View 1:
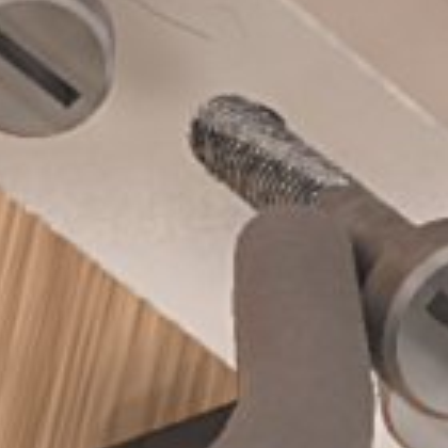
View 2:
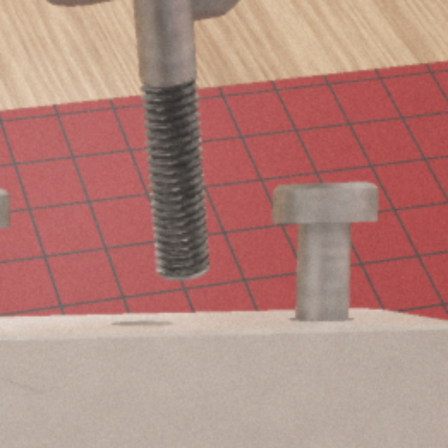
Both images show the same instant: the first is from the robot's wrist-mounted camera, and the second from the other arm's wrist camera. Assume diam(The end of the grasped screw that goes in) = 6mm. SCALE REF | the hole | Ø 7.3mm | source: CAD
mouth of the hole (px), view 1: (243, 144)
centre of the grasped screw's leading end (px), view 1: (223, 130)
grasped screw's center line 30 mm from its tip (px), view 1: (400, 272)
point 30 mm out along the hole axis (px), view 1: (262, 355)
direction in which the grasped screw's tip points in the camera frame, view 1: [-0.33, -0.25, 0.91]
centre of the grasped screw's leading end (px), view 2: (183, 270)
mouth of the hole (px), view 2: (143, 323)
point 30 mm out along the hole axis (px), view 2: (143, 47)
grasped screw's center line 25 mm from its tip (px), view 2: (165, 41)
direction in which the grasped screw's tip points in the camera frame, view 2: [0.15, 0.86, 0.49]
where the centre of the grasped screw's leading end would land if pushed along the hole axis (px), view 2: (182, 323)
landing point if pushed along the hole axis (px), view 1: (221, 96)
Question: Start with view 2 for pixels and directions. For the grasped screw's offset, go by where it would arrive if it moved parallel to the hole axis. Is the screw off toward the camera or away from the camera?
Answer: toward the camera
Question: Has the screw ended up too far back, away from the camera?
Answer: No
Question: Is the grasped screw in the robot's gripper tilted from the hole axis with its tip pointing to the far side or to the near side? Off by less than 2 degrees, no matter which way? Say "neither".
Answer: far side
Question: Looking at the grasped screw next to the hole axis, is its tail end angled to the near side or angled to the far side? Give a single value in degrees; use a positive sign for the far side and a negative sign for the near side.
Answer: -20.6
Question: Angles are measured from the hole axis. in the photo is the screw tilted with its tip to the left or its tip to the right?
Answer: right
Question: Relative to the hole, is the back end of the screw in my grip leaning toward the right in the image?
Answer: No
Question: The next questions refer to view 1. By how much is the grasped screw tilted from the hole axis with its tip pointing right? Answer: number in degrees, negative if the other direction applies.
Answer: -20.0
